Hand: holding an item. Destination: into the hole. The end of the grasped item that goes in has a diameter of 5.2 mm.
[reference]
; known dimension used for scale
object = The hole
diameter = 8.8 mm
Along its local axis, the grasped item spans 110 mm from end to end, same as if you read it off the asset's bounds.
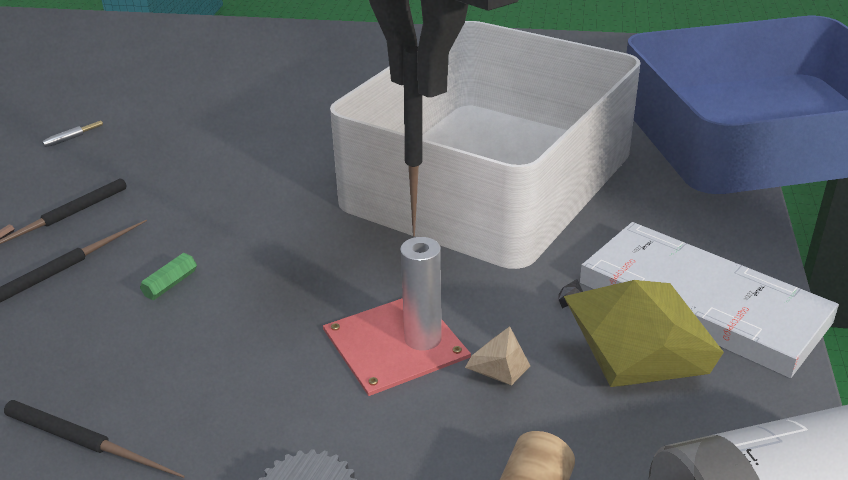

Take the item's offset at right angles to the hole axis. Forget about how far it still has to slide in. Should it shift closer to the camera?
Yes

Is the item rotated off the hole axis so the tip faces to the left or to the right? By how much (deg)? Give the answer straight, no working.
1.2° left

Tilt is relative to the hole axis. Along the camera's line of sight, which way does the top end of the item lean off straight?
Toward the camera

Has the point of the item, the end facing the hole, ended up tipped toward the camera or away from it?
Away from it
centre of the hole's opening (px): [420, 247]
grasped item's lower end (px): [413, 235]
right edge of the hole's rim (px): [428, 247]
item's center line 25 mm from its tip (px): [413, 199]
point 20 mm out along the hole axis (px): [419, 215]
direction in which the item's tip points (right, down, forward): [0.00, 0.72, 0.69]
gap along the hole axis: 0.57 cm
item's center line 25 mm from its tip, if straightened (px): [412, 194]
